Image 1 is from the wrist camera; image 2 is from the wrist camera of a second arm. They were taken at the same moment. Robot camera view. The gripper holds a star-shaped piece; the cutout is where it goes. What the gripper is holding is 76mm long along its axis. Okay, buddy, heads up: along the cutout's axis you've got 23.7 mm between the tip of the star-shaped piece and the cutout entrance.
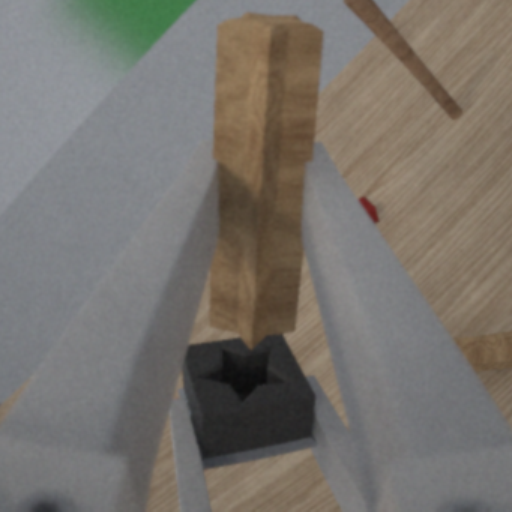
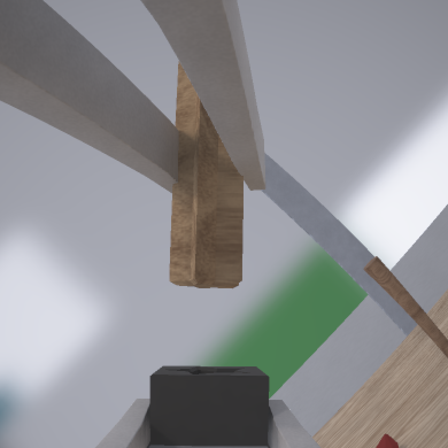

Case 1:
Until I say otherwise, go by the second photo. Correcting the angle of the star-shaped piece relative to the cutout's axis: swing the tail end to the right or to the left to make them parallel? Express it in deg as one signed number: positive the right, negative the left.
-1
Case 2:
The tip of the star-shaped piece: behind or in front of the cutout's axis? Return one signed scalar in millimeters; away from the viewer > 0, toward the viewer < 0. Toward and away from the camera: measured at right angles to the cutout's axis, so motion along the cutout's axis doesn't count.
-8.0
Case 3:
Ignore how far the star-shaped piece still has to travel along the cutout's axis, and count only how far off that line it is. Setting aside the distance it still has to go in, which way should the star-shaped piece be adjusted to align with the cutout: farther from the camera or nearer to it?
Farther
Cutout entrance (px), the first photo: (244, 369)
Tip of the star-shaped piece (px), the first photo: (252, 324)
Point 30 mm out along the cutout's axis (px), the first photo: (246, 286)
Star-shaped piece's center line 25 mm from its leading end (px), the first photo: (257, 241)
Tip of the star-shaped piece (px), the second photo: (208, 286)
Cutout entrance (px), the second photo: (209, 370)
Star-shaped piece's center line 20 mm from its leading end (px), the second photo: (210, 215)
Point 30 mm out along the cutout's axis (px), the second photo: (210, 267)
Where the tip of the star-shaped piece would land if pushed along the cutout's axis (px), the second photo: (207, 372)
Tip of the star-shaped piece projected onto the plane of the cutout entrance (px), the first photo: (251, 389)
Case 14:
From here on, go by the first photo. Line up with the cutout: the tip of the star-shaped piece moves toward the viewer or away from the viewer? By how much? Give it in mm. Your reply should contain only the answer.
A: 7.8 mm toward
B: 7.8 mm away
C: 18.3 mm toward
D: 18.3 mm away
B
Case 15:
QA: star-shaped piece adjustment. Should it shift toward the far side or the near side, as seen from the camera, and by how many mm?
Far side, 7.8 mm
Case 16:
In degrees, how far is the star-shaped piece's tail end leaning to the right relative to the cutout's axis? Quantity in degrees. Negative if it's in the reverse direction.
1
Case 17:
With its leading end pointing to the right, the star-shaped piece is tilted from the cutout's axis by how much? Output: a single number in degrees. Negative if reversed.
-1
